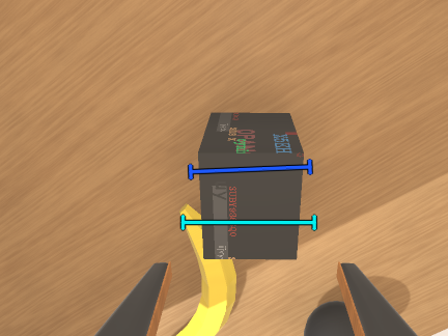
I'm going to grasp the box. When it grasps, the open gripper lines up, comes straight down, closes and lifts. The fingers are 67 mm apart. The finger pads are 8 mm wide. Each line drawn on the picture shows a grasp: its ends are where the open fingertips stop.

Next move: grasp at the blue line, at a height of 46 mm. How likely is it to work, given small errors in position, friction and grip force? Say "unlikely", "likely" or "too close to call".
likely
